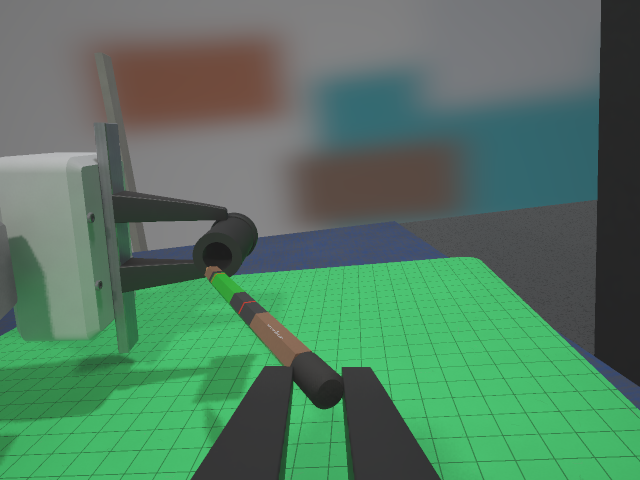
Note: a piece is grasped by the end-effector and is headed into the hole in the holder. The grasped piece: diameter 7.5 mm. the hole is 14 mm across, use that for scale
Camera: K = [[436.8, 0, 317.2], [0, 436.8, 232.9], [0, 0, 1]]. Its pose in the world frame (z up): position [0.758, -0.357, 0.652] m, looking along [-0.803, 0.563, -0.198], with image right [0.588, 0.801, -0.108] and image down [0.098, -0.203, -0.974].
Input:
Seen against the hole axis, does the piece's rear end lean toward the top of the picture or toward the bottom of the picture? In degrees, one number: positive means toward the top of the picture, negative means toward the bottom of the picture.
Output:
5

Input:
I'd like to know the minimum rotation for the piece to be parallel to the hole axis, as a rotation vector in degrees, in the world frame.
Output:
[1, 3, -25]

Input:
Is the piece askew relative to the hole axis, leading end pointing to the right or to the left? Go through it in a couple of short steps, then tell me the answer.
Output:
Leading end at [206, 267]
50 mm back along its center line: [231, 292]
If it were straight, that would be at [171, 309]
The difference has a component of 57.2 px to the right
At about 2.77 px/mm, that's 57.2 / 2.77 = 20.6 mm
Its rear end leans asin(20.6 / 50) = 24° that way, so its leading end points to the left
Answer: Left

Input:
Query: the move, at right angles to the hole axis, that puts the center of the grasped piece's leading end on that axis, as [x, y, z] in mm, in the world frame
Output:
[3.2, 4.1, 4.3]

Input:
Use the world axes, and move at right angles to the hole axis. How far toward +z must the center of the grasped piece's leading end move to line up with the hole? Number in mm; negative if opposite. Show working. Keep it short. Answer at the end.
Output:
Move to the right ≈ 4.7 mm, along [0.59, 0.80, -0.11]
Move toward the bottom of the picture ≈ -4.8 mm, along [-0.08, -0.07, -0.99]
z: 4.7 × -0.11 + -4.8 × -0.99 = 4.2 mm
Answer: 4.2

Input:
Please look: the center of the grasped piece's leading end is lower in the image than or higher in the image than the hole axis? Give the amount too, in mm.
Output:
4.8 mm lower

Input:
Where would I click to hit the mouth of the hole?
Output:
[217, 256]

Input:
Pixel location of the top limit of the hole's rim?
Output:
[216, 242]

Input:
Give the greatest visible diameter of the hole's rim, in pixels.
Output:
30

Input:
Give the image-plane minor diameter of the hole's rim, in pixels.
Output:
28

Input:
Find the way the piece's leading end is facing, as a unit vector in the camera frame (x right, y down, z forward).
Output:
[-0.41, -0.11, 0.91]

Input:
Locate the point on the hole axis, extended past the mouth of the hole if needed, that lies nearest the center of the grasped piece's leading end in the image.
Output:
[216, 257]

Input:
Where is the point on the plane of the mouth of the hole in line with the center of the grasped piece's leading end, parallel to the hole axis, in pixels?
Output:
[208, 266]
